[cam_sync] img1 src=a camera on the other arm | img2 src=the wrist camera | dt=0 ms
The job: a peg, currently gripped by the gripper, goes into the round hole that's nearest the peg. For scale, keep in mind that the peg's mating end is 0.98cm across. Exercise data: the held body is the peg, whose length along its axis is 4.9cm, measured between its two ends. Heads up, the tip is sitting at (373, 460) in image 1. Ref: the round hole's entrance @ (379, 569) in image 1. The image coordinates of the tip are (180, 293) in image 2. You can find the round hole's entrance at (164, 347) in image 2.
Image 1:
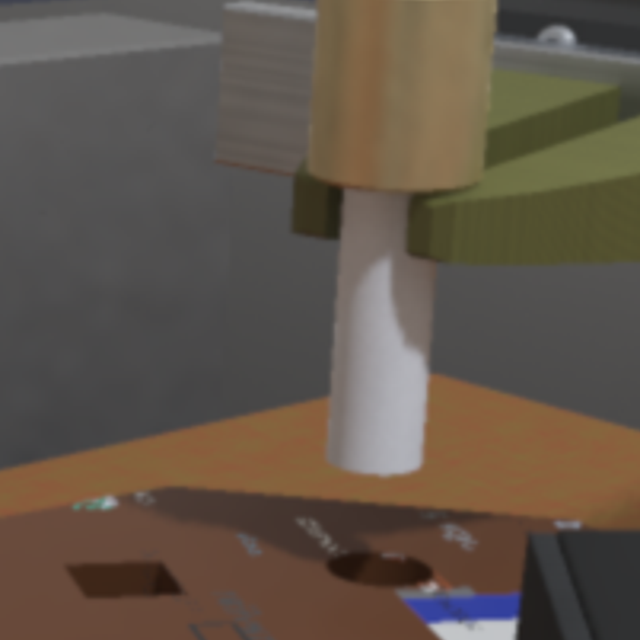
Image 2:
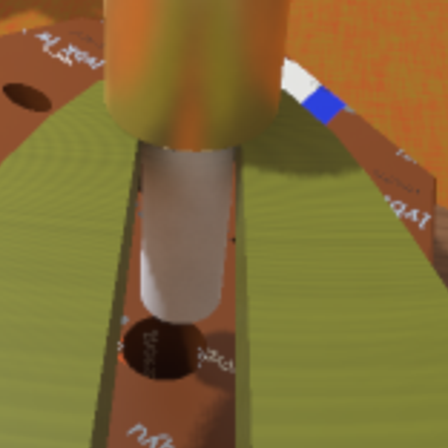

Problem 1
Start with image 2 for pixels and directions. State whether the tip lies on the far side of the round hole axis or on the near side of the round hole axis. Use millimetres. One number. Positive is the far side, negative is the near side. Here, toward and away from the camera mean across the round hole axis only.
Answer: -0.1
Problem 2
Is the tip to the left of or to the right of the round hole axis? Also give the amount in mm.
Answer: 1.7 mm right
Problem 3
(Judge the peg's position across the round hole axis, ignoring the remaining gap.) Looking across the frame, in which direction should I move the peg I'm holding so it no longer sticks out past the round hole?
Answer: To the left.
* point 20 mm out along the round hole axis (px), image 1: (393, 384)
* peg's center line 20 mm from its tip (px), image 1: (387, 272)
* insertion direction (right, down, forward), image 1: [-0.02, 0.95, 0.30]
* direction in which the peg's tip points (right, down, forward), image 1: [-0.02, 0.95, 0.30]
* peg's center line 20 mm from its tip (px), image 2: (187, 173)
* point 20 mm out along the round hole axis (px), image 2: (168, 245)
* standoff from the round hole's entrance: 11.5 mm
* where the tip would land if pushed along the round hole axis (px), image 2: (177, 348)
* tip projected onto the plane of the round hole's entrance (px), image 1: (366, 565)
